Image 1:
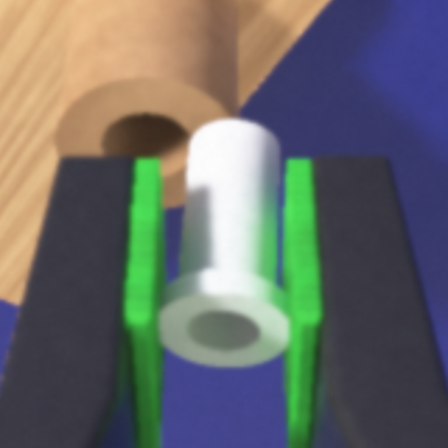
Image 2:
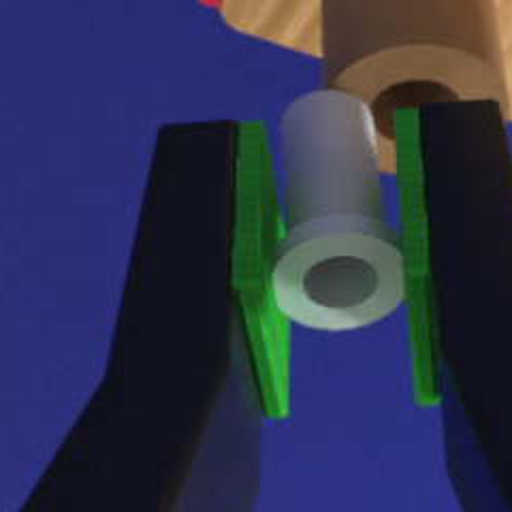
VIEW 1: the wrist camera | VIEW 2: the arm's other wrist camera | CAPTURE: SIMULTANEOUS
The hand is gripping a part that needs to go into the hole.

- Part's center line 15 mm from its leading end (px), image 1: [225, 294]
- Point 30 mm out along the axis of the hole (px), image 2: [440, 415]
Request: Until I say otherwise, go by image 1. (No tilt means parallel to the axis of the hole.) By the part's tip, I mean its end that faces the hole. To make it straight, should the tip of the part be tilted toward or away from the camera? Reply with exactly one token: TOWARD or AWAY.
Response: AWAY
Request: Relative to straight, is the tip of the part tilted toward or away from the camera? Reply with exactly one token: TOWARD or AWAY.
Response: TOWARD
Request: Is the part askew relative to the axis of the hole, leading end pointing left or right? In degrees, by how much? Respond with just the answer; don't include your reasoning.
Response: Right, 3°
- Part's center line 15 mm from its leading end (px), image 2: [337, 250]
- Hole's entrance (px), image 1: [147, 146]
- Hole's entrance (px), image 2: [416, 112]
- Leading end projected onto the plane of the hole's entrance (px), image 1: [235, 145]
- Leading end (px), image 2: [326, 125]
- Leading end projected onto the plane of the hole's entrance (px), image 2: [326, 120]
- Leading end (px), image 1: [235, 150]
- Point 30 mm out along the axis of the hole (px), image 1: [127, 445]
